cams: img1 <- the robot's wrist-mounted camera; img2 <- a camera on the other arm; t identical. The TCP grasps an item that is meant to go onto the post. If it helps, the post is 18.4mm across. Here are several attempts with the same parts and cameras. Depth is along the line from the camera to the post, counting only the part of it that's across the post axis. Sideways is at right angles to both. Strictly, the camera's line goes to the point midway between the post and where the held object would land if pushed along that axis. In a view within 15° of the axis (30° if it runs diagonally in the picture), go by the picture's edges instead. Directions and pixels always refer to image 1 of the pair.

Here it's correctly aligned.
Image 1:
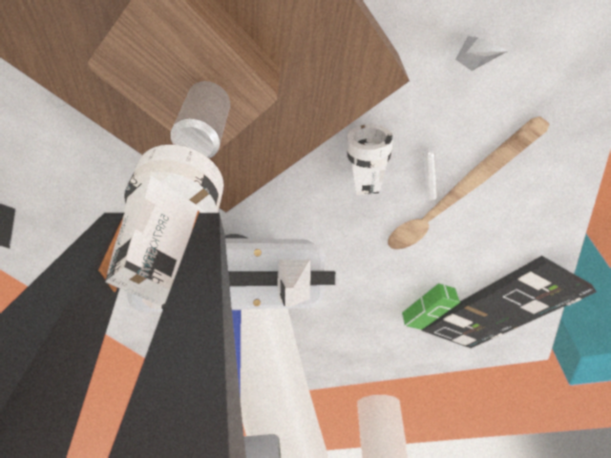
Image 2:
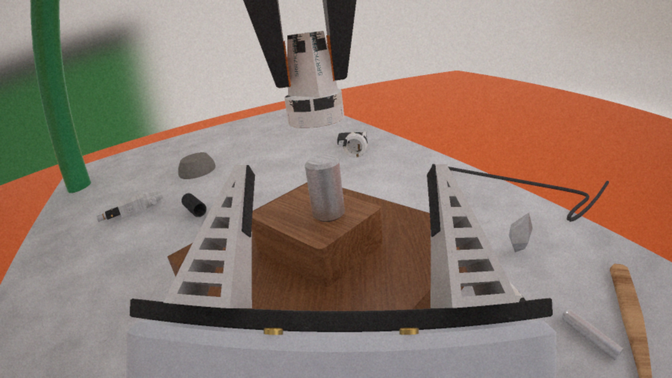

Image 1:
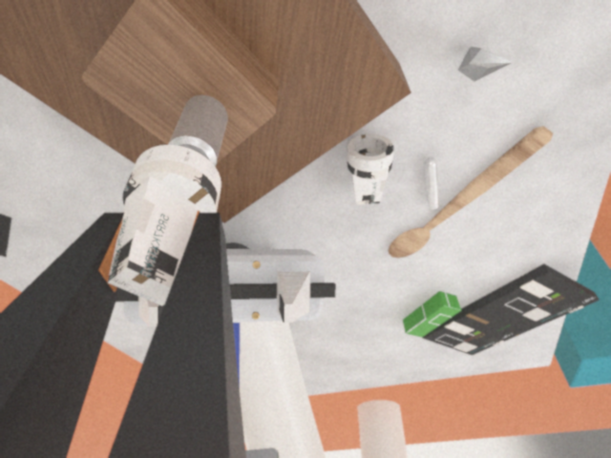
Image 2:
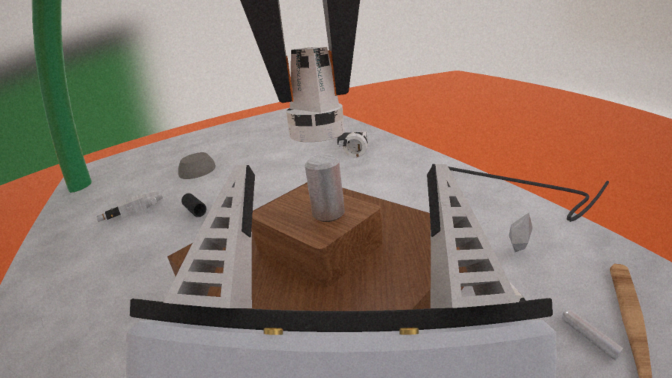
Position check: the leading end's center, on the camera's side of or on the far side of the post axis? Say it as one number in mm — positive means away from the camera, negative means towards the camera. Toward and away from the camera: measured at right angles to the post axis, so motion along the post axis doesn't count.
-1.7
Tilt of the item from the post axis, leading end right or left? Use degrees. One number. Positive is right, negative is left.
-2
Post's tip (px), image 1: x=190, y=160
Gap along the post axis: 13.6 mm

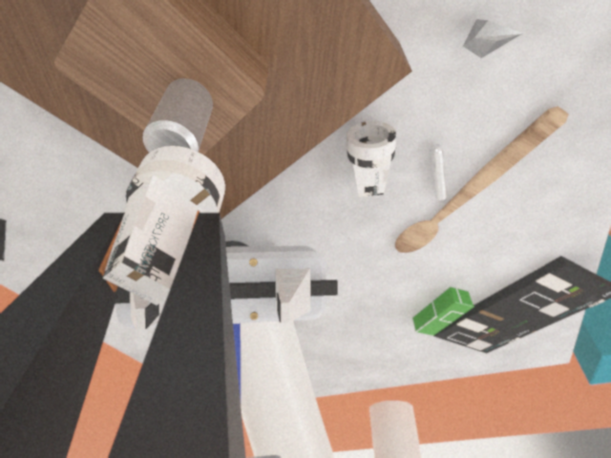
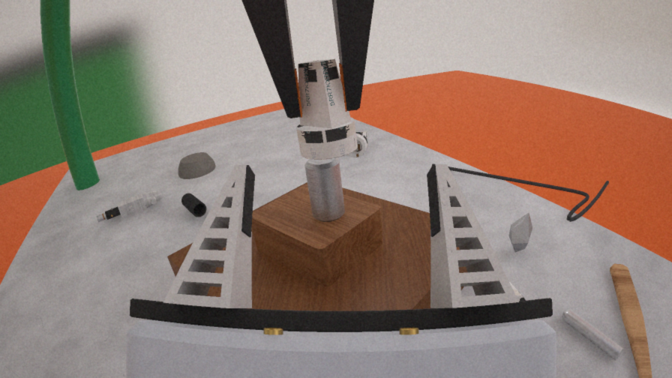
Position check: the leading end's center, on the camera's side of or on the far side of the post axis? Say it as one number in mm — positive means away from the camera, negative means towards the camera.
5.3
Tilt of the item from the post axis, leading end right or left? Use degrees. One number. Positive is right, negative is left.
2
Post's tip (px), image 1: x=169, y=147
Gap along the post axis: 7.5 mm

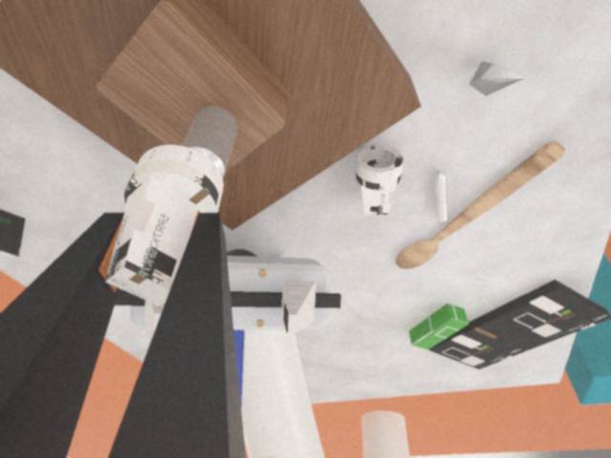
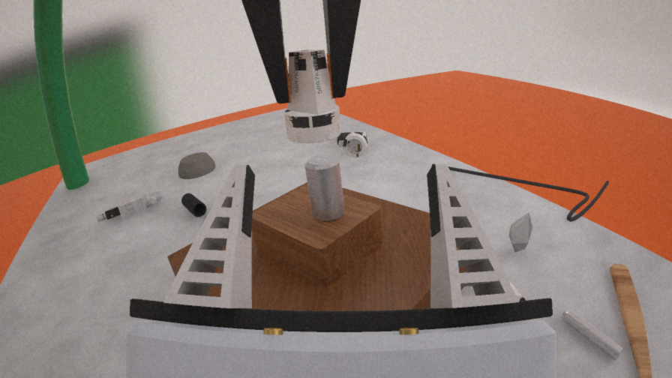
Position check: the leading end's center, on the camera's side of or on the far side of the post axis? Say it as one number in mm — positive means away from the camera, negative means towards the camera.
-4.0
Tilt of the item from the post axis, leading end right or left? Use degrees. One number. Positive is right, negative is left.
-2
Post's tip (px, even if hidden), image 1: x=199, y=170
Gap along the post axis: 12.3 mm

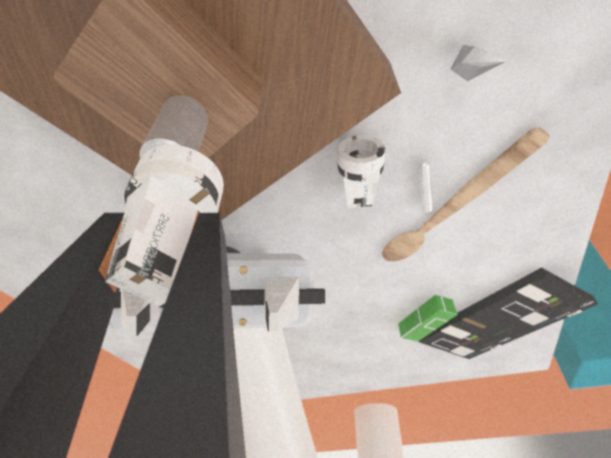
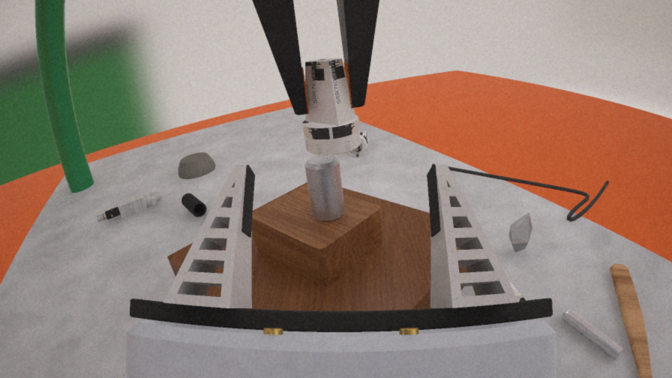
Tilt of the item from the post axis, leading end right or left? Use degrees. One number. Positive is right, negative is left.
0
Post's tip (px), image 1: x=165, y=164
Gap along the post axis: 7.1 mm

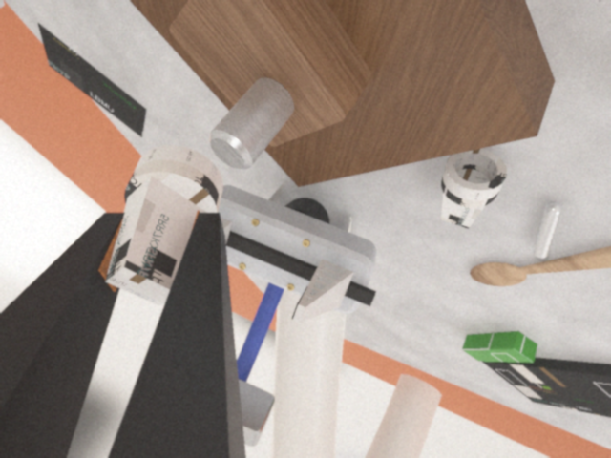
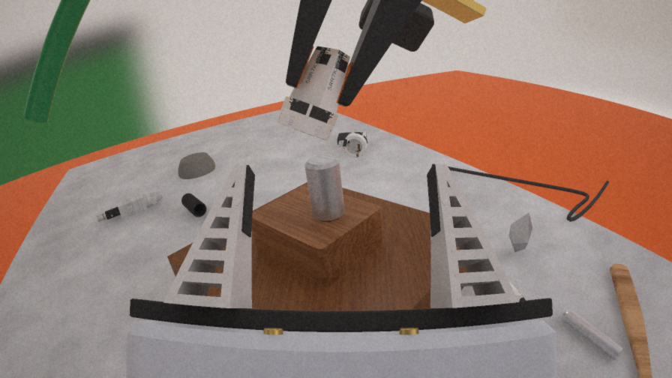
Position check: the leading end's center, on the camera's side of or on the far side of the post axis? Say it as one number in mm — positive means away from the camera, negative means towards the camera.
4.5
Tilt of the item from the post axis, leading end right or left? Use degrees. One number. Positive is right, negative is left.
-14
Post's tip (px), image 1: x=227, y=154
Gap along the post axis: 16.6 mm
